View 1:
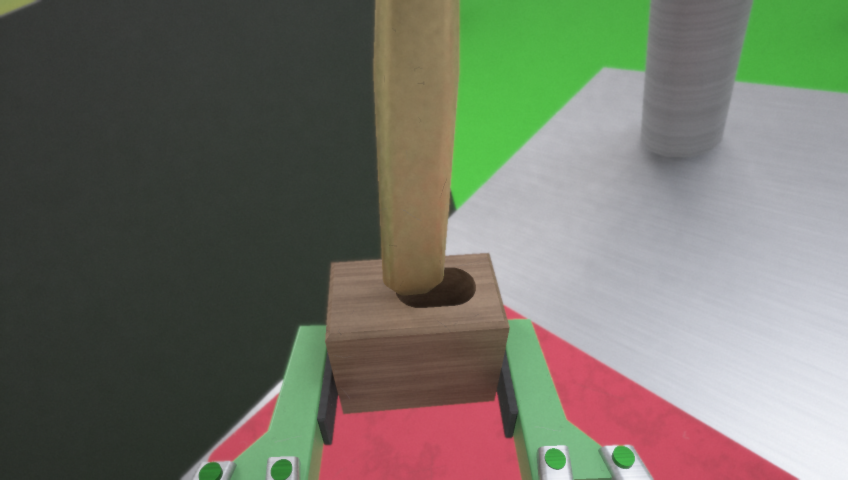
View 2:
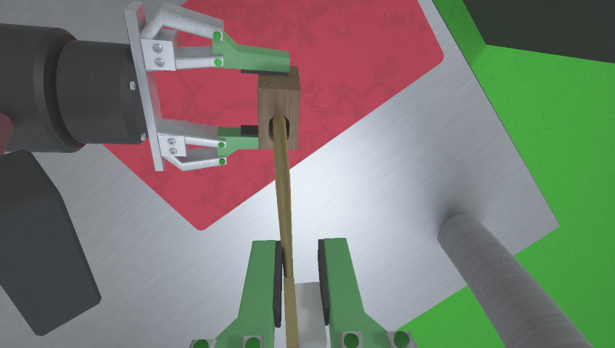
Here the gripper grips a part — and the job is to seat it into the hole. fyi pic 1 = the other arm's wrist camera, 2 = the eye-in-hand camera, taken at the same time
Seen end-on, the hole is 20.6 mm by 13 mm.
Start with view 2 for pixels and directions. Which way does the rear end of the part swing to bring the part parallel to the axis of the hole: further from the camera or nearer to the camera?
nearer

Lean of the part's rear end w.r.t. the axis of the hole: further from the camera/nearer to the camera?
further

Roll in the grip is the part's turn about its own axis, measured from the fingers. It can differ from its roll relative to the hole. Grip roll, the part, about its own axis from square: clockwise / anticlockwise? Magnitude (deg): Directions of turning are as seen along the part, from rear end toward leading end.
0°

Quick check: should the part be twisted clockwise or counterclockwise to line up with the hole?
clockwise

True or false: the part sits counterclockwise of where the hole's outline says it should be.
True.

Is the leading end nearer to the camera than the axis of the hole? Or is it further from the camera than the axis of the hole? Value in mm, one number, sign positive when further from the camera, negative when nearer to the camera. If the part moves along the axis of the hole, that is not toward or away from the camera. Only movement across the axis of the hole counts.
-5.7

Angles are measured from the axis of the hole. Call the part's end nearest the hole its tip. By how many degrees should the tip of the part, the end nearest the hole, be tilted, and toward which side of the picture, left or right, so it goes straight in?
2° to the right

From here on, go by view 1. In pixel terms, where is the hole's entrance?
(435, 286)

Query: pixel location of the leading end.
(413, 287)

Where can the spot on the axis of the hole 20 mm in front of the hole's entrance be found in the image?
(437, 228)

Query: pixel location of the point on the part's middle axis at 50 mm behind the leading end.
(416, 100)

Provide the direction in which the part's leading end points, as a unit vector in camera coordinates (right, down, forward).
[-0.03, 0.75, 0.66]

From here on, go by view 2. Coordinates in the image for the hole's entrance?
(279, 129)

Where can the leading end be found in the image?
(279, 122)

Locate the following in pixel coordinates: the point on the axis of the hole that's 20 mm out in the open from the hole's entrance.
(279, 148)

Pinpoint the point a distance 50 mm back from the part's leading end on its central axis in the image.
(282, 175)

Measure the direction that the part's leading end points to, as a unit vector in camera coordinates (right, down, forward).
[-0.10, -0.66, 0.74]

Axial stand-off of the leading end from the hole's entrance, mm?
0.3 mm

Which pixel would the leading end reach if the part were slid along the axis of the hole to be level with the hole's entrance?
(279, 121)

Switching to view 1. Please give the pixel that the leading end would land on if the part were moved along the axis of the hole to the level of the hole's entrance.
(413, 288)

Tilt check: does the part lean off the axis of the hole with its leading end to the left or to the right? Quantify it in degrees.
left, 2°
